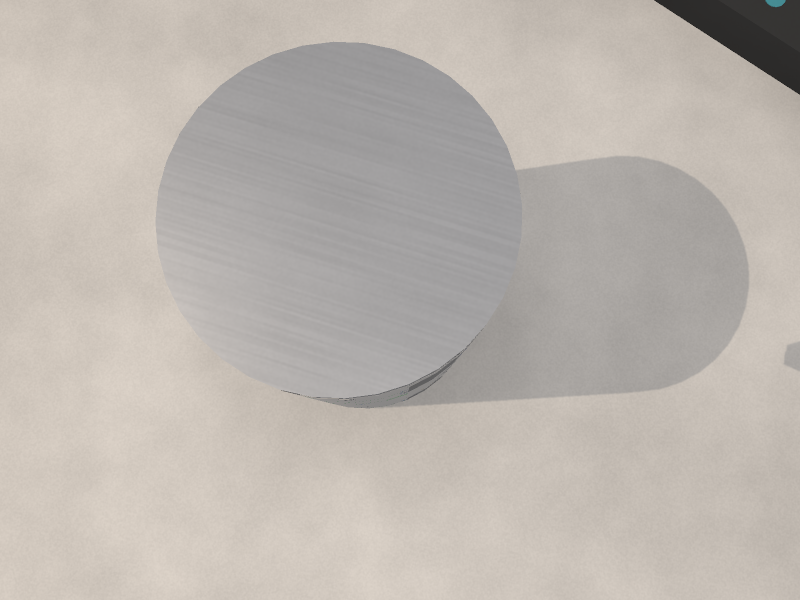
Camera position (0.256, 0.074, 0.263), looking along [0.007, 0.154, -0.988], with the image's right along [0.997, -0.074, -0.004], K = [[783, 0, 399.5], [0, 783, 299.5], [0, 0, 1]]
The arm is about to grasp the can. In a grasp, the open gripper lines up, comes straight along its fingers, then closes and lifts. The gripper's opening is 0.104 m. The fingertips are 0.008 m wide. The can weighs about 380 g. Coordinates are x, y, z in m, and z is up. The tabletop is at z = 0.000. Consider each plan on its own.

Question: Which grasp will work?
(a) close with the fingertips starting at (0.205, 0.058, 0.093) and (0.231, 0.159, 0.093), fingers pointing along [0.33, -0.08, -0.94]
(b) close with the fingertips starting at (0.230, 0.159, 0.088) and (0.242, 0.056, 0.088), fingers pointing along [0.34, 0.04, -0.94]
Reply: (b)

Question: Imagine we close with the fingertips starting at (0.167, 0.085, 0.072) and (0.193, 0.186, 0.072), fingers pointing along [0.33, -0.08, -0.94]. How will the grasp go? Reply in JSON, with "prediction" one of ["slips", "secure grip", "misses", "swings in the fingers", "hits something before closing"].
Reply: {"prediction": "misses"}

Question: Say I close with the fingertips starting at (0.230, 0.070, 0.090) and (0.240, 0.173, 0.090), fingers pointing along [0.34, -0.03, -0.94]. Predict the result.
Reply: It's held firmly, and lifts cleanly.

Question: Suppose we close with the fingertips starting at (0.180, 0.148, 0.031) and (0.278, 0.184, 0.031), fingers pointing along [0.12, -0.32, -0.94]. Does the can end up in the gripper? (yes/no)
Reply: no

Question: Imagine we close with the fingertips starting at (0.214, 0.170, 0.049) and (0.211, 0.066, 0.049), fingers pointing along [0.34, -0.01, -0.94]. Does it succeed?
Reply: No.

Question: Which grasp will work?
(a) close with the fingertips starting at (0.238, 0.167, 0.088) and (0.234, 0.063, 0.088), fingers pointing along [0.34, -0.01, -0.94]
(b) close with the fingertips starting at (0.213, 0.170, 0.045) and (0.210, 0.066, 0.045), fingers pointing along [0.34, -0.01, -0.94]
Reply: (a)

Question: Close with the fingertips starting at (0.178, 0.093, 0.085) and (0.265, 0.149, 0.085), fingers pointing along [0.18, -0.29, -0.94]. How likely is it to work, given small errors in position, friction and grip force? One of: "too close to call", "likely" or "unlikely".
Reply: too close to call

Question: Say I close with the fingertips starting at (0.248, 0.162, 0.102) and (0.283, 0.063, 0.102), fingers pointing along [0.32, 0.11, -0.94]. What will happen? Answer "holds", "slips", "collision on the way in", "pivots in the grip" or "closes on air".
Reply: holds

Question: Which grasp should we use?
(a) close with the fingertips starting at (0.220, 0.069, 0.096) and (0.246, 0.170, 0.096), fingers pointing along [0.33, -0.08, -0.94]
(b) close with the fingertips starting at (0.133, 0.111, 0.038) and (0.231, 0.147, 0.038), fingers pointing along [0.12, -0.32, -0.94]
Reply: (a)

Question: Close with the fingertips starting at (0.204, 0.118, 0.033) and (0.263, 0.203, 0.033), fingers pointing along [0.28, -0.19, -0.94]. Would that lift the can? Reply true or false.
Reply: false

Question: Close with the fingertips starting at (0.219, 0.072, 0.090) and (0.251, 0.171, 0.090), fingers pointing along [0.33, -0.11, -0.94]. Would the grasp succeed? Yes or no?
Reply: Yes
